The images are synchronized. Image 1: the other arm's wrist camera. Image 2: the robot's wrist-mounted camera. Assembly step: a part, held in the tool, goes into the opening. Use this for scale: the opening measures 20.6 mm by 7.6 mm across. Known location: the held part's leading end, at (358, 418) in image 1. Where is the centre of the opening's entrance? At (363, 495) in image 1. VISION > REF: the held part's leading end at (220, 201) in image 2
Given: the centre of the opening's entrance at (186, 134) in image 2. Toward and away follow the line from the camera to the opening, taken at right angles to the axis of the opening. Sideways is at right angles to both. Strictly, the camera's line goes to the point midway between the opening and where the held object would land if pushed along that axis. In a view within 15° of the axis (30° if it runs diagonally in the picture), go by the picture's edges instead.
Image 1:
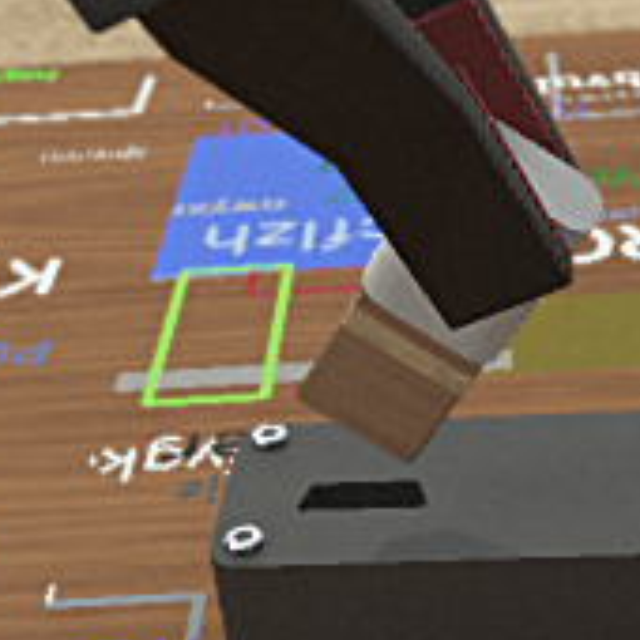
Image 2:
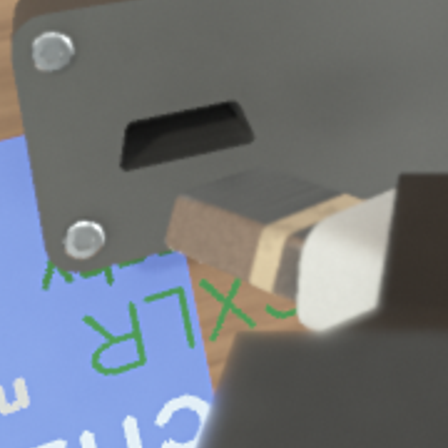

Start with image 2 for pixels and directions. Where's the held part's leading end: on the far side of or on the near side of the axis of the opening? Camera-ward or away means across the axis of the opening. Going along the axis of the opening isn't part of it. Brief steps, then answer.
Image 2: tip at (220, 201), opening at (186, 134)
Image 1: tip at (358, 418), opening at (363, 495)
Let g be the gap along the axis, d the offset away from image 2's camera, and s the offset to the right in image 2
s ≈ -0.4 mm
In image 2 it looks 10.7 mm out along the axis: 0.3 g + 0.96 d = 10.7
In image 1 it looks 11.4 mm out along the axis: 0.83 g - 0.55 d + 0.09 s = 11.4
Solving: g = 17.5 mm, d = 5.7 mm
So: Far side

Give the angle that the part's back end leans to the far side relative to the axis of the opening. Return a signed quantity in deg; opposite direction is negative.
21

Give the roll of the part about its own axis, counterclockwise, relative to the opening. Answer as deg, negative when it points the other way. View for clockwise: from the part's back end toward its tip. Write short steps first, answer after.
Across its tip, its midline runs from (218, 225) to (221, 178)
Matched to the opening, that would run from (221, 223) to (218, 179)
So it's rolled about 10° clockwise
So: -10

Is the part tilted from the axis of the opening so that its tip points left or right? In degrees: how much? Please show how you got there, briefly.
Tip at (220, 201)
20 mm back along its center line: (328, 243)
If it were straight, that would be at (248, 253)
The difference has a component of 77.1 px right
At about 8.23 px/mm, that's 77.1 / 8.23 = 9.4 mm
Its back end leans asin(9.4 / 20) = 28° that way, so its tip points left
So: Left, 28°
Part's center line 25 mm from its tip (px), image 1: (436, 304)
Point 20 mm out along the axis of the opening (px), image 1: (350, 386)
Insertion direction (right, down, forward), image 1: [0.06, 0.82, 0.57]
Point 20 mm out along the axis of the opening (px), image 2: (207, 171)
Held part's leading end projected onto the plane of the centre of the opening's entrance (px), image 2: (200, 165)
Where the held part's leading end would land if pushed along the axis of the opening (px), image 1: (369, 515)

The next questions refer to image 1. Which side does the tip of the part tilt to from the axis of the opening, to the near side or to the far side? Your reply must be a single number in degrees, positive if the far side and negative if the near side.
16

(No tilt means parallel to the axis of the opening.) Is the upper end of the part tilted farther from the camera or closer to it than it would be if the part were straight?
closer
